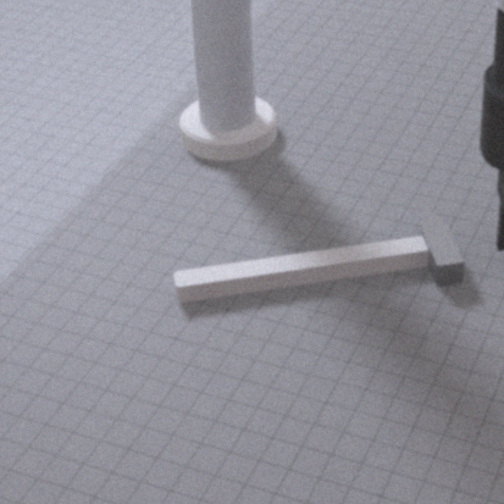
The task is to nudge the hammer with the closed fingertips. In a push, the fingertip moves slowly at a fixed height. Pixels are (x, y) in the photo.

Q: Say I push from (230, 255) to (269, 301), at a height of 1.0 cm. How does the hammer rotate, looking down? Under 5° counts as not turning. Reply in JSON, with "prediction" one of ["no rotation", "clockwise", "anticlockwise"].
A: {"prediction": "anticlockwise"}
